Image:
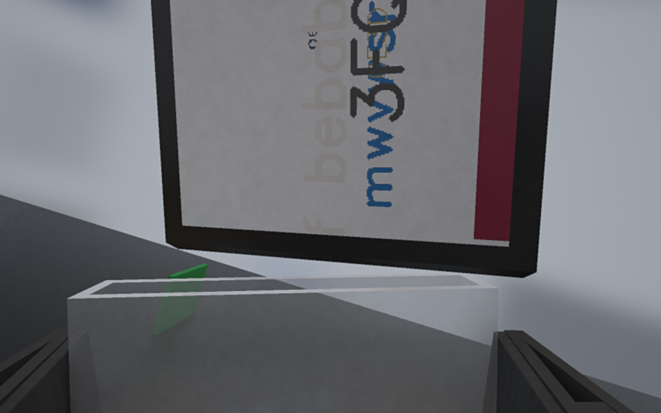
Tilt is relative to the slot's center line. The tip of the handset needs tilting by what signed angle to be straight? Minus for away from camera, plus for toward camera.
+6.3°
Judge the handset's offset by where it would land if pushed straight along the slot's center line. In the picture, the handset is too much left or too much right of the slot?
Too much right
